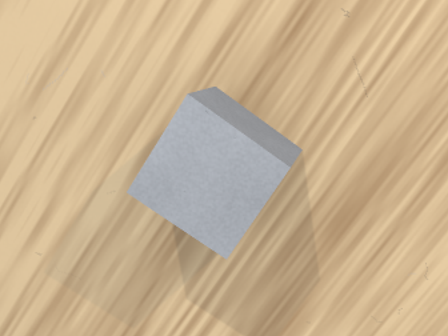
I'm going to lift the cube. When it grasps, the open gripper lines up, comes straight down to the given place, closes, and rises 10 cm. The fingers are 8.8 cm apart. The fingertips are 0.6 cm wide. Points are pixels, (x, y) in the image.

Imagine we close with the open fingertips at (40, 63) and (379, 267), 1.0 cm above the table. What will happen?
It's held firmly, and lifts cleanly.
